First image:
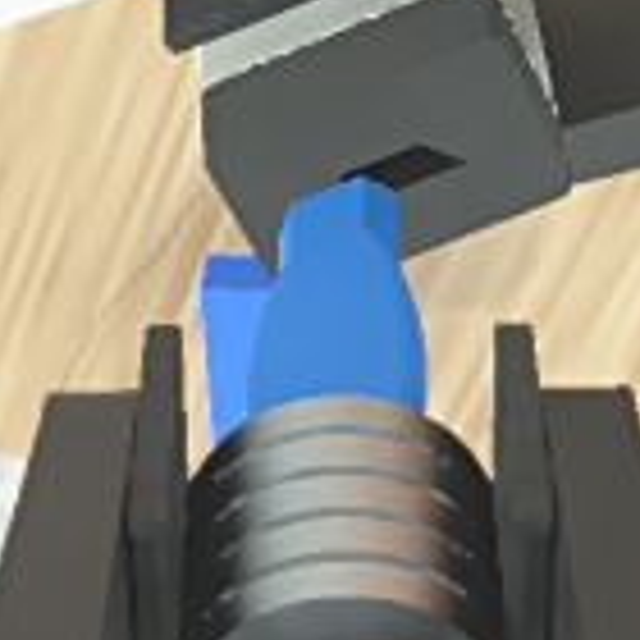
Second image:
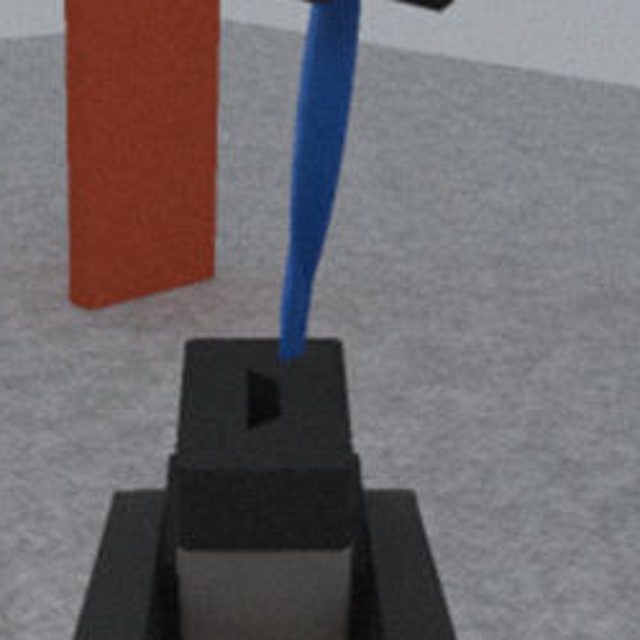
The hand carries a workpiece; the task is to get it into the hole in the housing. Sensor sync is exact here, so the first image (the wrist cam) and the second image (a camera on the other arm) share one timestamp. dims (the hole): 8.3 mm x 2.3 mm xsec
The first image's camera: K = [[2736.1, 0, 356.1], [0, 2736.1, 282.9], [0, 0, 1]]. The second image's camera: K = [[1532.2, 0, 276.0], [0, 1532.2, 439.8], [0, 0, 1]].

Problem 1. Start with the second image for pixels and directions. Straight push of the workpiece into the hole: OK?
Not yet. Tilt the workpiece's tail end 6° left, pivoting on its tip. Shift the workpiece 2 mm left and 3 mm towards the camera. Then push it straight in.
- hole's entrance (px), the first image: (389, 174)
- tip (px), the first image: (331, 201)
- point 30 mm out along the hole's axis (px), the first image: (437, 558)
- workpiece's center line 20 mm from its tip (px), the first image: (337, 414)
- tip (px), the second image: (291, 339)
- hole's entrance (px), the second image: (264, 398)
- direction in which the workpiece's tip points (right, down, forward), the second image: [-0.11, 0.84, 0.53]
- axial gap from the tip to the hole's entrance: 3 mm
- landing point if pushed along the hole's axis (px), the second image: (290, 378)
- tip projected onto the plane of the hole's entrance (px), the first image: (328, 168)
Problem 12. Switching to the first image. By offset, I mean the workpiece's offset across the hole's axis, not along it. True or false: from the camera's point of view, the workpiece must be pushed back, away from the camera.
True
